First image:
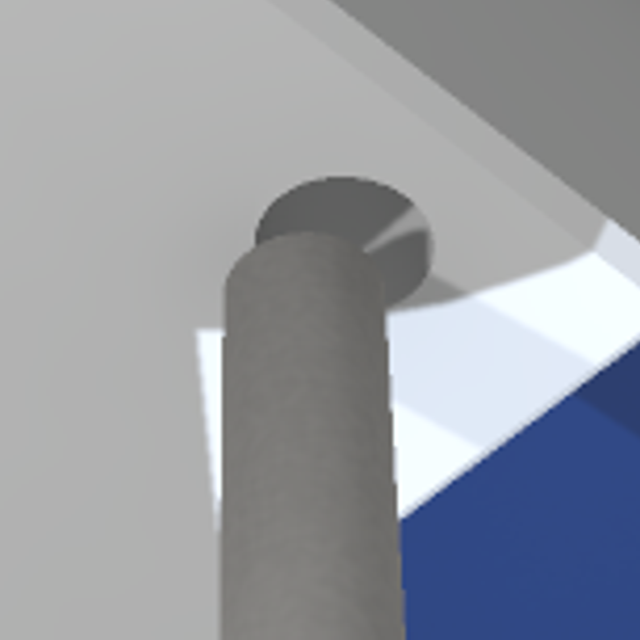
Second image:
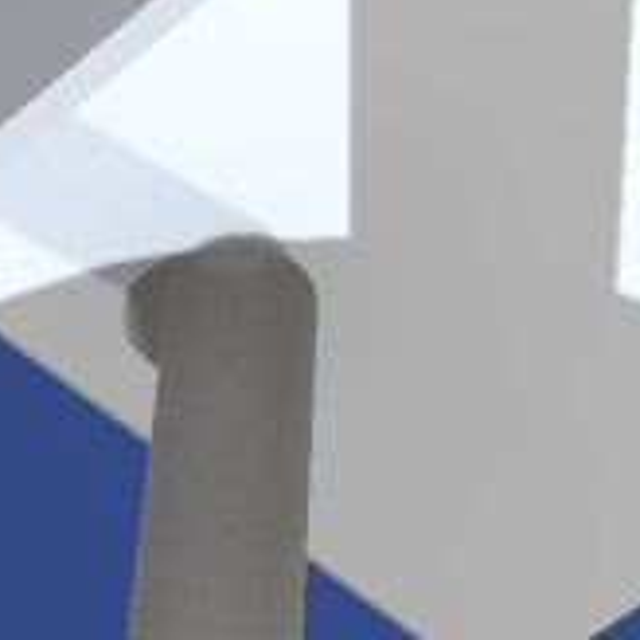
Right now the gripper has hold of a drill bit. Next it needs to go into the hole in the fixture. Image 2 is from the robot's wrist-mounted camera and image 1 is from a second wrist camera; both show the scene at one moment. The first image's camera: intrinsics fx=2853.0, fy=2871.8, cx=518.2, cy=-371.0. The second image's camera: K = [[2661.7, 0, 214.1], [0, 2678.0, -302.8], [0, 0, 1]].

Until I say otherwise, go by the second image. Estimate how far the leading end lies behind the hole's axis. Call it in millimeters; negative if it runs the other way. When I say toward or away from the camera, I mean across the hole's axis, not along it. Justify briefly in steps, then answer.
The second image: leading end at (243, 291), hole at (205, 316)
The first image: leading end at (304, 283), hole at (344, 247)
Let g be the gap along the axis, d the offset away from the second image's camera, and s the offset to the right in the second image
s ≈ 2.3 mm
In the second image it looks -1.4 mm out along the axis: 0.67 g + 0.74 d - 0.01 s = -1.4
In the first image it looks 2.1 mm out along the axis: 0.66 g - 0.75 d + 0.07 s = 2.1
Solving: g = 0.4 mm, d = -2.2 mm
Final answer: -2.2
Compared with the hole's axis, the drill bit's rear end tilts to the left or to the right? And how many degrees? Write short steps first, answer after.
Leading end at (243, 291)
20 mm back along its center line: (221, 557)
If it were straight, that would be at (250, 557)
The difference has a component of 28.5 px to the left
At about 19.34 px/mm, that's 28.5 / 19.34 = 1.5 mm
Its rear end leans asin(1.5 / 20) = 4° that way, so its leading end points to the right
Final answer: 4° left
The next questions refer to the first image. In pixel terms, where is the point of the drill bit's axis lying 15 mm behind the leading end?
(308, 491)
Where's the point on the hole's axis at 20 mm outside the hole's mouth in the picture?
(325, 530)
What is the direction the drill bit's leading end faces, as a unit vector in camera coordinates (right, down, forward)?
[-0.08, -0.49, 0.87]
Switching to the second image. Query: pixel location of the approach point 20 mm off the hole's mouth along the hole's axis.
(206, 582)
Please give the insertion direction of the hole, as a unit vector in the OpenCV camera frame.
[-0.01, -0.49, 0.87]
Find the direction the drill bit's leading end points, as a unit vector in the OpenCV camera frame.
[0.07, -0.49, 0.87]
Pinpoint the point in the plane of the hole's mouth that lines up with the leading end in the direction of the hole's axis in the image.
(243, 287)
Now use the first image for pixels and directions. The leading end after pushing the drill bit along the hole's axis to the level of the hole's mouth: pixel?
(304, 278)
